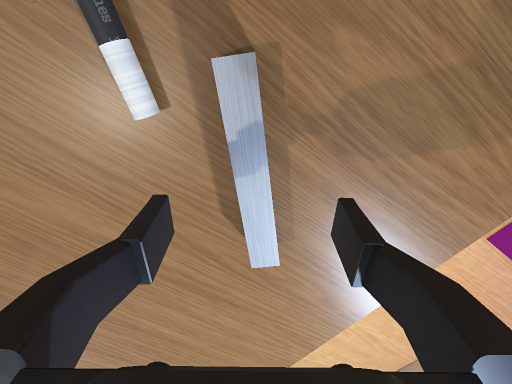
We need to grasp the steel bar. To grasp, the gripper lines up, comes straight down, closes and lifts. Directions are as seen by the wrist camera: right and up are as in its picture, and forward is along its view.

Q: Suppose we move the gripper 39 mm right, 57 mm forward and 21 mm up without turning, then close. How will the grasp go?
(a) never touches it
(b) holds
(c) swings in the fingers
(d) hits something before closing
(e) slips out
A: d
